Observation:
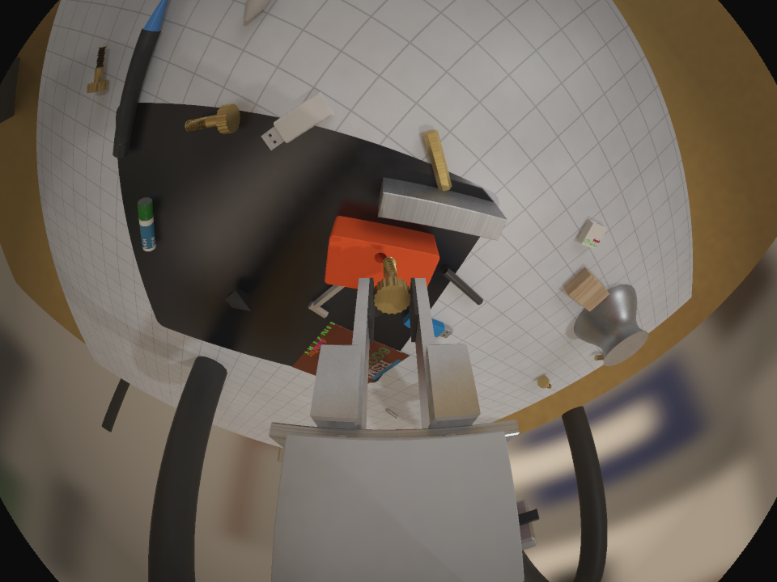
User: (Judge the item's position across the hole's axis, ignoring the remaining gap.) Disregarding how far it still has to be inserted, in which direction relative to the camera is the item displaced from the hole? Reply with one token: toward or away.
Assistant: toward
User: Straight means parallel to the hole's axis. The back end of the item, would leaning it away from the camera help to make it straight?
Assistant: Yes
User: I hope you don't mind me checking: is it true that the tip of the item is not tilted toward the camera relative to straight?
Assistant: Yes
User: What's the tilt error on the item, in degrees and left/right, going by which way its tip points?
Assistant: 2° left
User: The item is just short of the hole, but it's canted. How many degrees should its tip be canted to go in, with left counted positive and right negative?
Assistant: -2°
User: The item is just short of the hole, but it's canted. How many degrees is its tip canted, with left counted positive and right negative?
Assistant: +2°
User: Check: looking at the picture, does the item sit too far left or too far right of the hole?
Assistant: Too far right
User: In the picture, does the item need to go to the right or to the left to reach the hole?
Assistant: It needs to go to the left.
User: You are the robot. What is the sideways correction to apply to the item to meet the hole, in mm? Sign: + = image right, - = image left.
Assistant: -5.6 mm
